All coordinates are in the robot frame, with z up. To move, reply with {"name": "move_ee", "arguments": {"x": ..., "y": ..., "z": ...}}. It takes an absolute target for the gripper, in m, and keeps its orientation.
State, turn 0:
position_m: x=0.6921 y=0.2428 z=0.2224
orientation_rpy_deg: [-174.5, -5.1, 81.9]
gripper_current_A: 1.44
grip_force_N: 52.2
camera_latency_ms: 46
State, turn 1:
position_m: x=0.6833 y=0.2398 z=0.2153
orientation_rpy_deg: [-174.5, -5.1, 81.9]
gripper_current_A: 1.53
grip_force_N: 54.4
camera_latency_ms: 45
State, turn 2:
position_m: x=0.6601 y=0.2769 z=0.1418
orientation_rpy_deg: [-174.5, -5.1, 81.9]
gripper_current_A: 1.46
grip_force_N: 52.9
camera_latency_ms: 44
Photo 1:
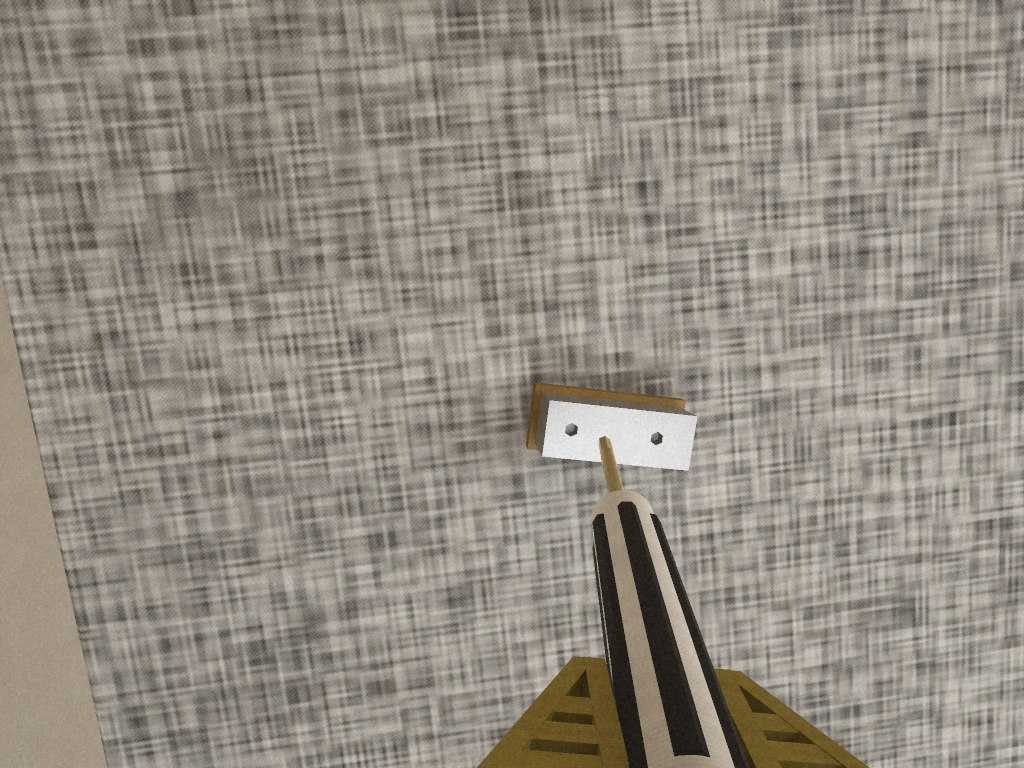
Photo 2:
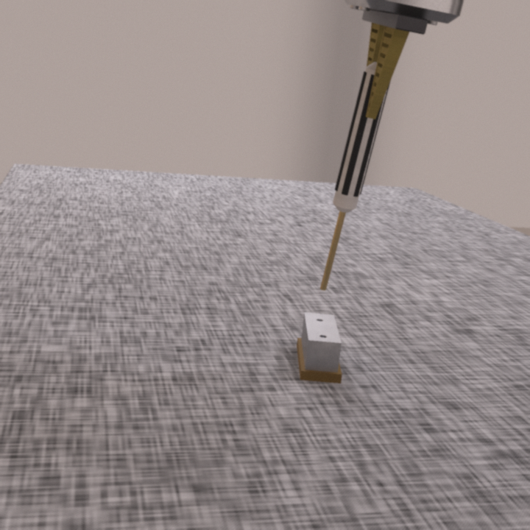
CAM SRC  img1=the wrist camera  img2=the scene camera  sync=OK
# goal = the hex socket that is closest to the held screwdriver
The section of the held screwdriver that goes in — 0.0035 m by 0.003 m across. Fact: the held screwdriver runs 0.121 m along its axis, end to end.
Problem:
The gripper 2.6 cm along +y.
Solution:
{"name": "move_ee", "arguments": {"x": 0.6601, "y": 0.3029, "z": 0.1418}}
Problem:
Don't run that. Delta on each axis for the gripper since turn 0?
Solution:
x=-0.0320 y=0.0341 z=-0.0806
